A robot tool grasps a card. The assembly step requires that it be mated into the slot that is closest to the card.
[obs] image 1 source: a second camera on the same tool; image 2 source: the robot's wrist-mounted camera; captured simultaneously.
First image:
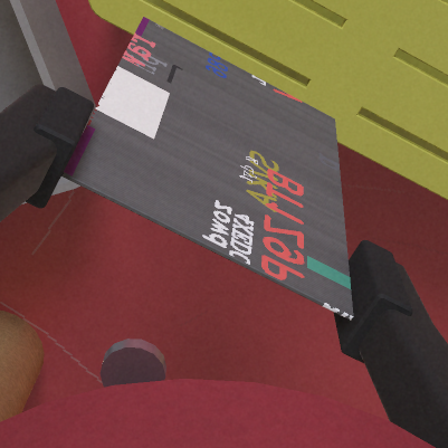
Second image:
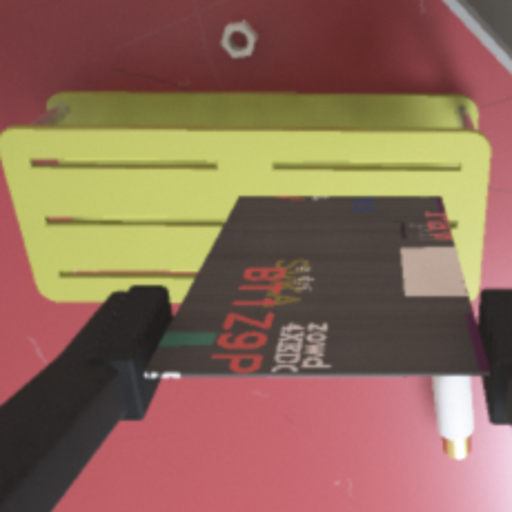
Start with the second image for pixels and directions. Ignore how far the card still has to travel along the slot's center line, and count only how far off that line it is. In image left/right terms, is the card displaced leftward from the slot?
Yes

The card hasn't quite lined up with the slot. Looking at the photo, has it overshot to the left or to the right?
It has overshot to the left.

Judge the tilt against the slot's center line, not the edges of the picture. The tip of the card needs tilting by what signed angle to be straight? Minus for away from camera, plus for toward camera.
+6°

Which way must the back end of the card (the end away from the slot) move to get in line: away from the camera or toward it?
Away from the camera
